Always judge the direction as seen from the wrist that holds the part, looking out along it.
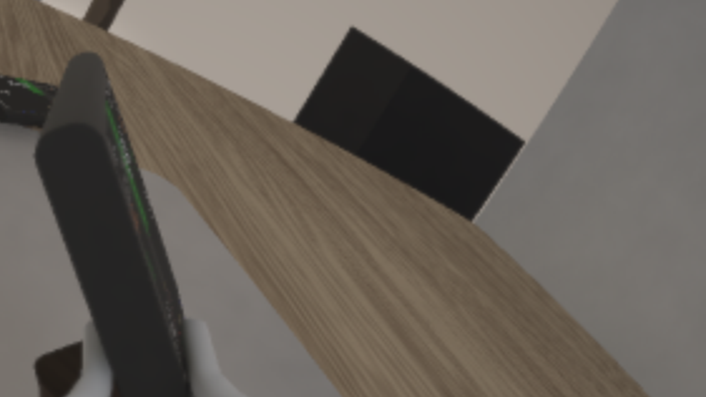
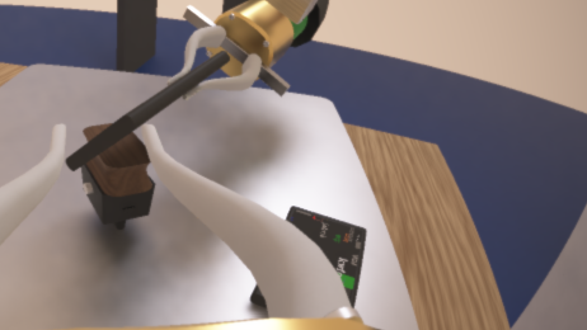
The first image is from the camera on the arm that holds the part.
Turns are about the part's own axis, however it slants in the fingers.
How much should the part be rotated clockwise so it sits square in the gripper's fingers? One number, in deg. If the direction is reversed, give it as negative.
19
